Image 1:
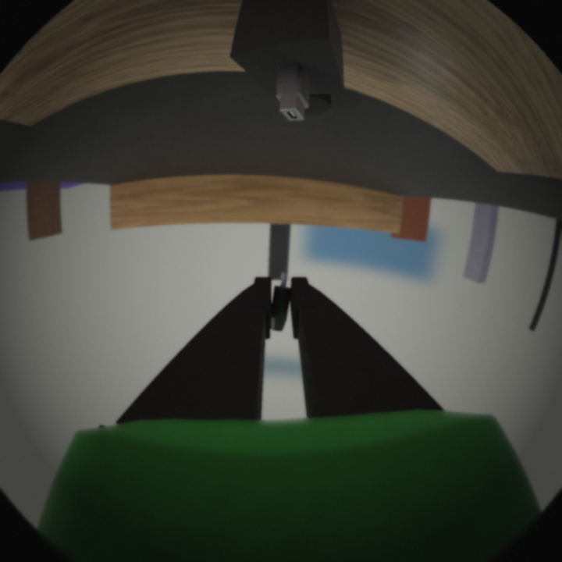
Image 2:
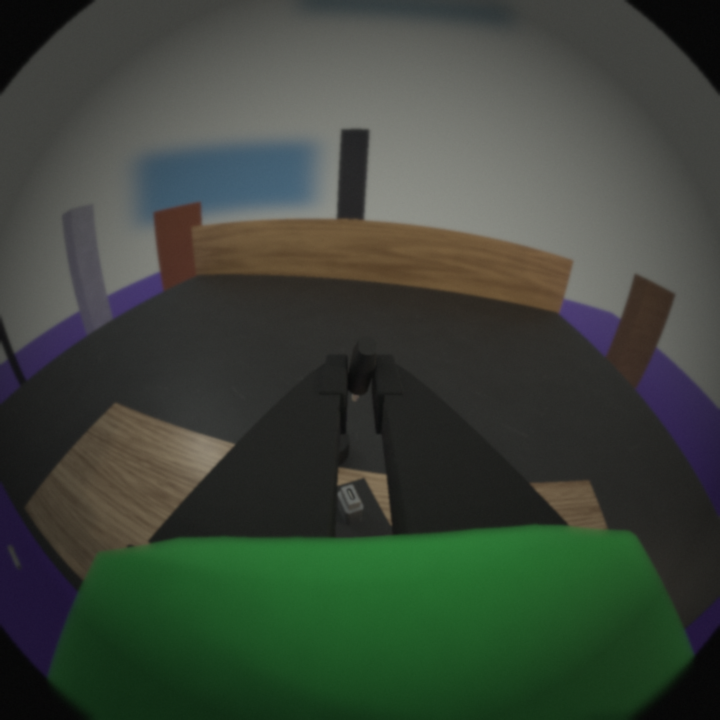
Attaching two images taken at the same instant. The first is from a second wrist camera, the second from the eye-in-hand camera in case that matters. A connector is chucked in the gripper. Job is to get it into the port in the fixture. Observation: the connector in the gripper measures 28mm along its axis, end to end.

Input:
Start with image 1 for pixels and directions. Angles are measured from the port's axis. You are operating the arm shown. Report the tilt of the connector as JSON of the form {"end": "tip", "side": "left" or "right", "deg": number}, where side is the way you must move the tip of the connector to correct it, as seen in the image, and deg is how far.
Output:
{"end": "tip", "side": "left", "deg": 5}
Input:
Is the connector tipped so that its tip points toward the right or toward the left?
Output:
Its tip points toward the right.
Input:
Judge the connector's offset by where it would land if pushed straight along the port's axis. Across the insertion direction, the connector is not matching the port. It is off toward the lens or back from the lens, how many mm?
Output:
Back from the lens, 1.7 mm.
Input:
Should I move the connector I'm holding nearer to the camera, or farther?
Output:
I should move it nearer.
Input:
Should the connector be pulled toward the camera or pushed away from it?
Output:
pulled
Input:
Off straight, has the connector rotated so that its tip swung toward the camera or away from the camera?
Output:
Away from the camera
